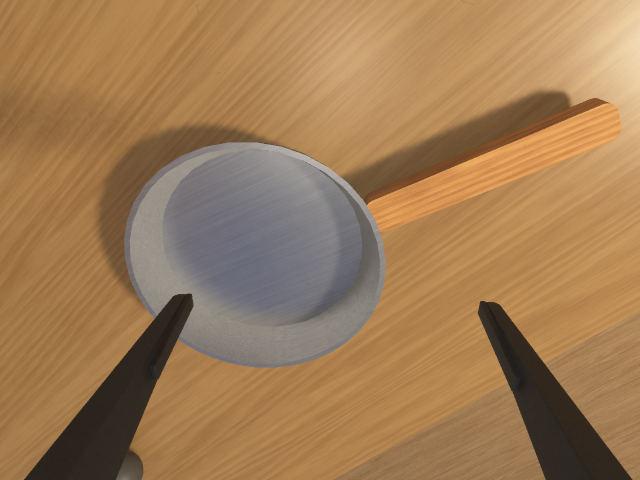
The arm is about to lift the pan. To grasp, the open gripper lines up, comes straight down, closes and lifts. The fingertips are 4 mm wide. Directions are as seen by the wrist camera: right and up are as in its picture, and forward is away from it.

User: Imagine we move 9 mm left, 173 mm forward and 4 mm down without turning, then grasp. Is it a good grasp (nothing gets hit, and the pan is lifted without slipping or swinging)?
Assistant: No.
